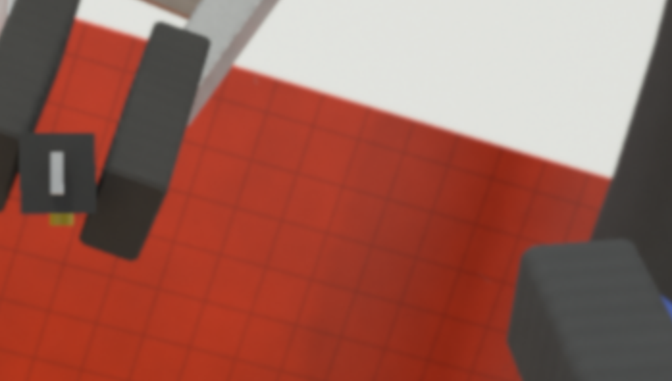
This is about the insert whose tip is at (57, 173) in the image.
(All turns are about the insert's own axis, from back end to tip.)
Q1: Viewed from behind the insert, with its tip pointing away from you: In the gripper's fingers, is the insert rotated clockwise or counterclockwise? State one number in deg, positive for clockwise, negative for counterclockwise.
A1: 20
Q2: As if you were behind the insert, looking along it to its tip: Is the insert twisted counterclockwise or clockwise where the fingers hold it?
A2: Clockwise
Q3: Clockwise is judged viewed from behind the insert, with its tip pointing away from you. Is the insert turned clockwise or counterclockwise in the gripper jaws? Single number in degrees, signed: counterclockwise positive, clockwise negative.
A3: -20
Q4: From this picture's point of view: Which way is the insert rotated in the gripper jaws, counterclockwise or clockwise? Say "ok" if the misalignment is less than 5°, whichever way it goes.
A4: Counterclockwise
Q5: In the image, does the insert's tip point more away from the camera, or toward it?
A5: Toward
